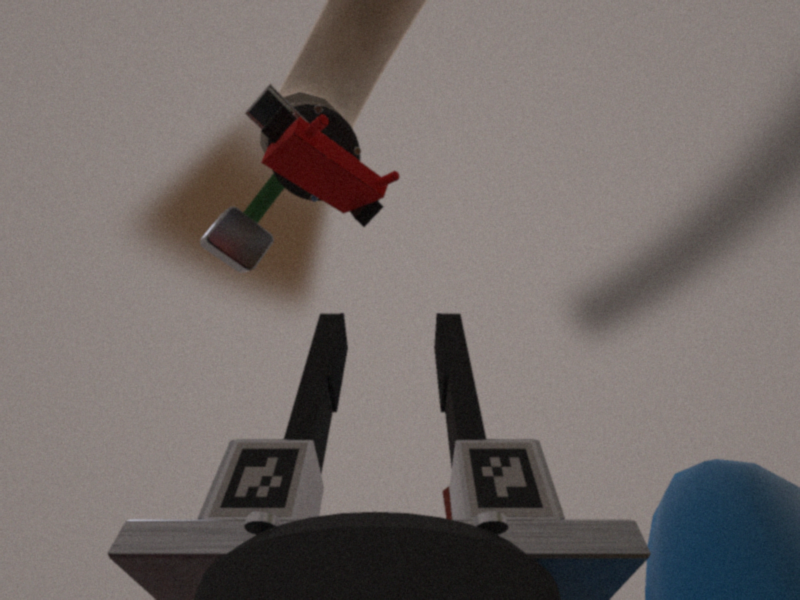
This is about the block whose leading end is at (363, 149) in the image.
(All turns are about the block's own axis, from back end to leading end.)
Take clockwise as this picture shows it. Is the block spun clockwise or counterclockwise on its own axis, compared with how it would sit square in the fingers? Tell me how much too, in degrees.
12° counterclockwise

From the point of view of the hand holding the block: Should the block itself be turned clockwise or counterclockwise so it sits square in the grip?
Counterclockwise
